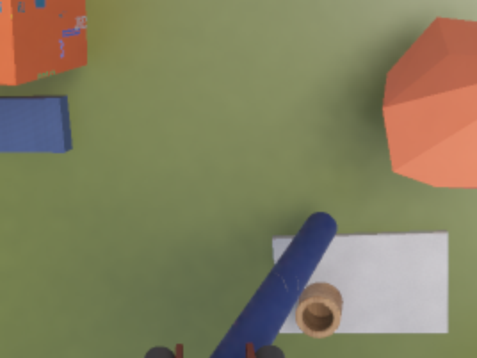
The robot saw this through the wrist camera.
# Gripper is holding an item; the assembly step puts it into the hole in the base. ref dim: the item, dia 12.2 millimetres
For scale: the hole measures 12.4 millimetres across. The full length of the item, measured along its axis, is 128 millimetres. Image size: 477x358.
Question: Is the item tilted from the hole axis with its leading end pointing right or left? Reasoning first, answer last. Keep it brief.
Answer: Leading end at [321, 227]
50 mm back along its center line: [287, 280]
If it were straight, that would be at [307, 273]
The difference has a component of 18.5 px left
At about 3.16 px/mm, that's 18.5 / 3.16 = 5.9 mm
Its tail end leans asin(5.9 / 50) = 7° that way, so its leading end points right
So: Right
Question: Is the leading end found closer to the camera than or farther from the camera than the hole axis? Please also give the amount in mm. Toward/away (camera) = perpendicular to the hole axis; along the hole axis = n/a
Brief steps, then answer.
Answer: Leading end at [321, 227], hole at [317, 317]
Gap along the axis ≈ 7.5 mm
Pushed straight in, it lands at [322, 221]
Its miss has a component of 94.8 px closer to the camera
Scale that way ≈ 2.38 px/mm
Offset = 94.8 / 2.38 = 39.8 mm
So: Closer, 39.8 mm
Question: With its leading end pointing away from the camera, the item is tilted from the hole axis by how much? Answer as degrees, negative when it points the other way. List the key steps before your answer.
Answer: If it were straight, the item would be seen about 18° from end-on
It's seen about 24° from end-on
Its tail end leans 24 - 18 = 6° farther from the camera, so its leading end points closer to the camera
So: -6
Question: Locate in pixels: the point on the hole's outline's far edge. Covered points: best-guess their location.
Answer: [314, 331]
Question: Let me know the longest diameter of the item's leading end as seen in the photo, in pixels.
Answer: 33 px
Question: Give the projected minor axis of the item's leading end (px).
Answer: 30 px
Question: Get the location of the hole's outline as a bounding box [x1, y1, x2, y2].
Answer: [302, 303, 333, 331]
